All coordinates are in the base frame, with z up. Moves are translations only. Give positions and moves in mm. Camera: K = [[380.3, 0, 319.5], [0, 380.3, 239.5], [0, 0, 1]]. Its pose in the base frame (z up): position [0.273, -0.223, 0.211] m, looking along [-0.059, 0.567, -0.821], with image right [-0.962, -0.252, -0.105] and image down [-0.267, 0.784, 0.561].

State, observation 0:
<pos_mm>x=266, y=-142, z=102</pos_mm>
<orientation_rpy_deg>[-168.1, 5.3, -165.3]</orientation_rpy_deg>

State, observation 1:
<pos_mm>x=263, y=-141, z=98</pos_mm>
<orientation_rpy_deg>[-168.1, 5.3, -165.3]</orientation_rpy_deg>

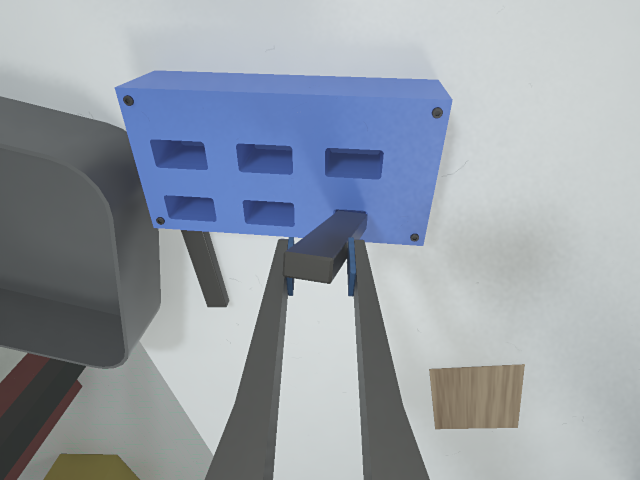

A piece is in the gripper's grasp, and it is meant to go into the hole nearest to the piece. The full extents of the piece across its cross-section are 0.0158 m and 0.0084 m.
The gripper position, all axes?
x=263, y=-141, z=98
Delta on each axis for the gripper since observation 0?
x=-3, y=1, z=-4
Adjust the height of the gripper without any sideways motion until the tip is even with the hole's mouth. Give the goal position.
x=263, y=-141, z=93
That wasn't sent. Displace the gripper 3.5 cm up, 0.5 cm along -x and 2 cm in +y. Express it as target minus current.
x=-5, y=20, z=35
